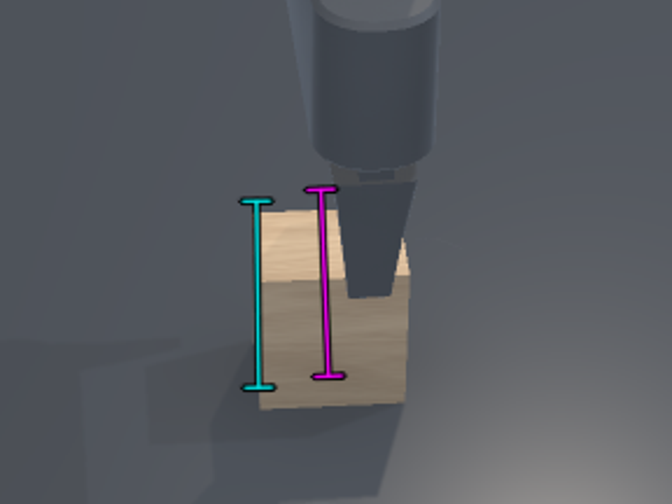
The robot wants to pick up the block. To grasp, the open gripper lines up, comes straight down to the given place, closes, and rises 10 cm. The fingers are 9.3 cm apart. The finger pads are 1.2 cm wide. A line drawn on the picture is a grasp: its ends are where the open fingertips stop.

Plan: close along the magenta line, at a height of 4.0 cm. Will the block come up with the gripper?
Yes
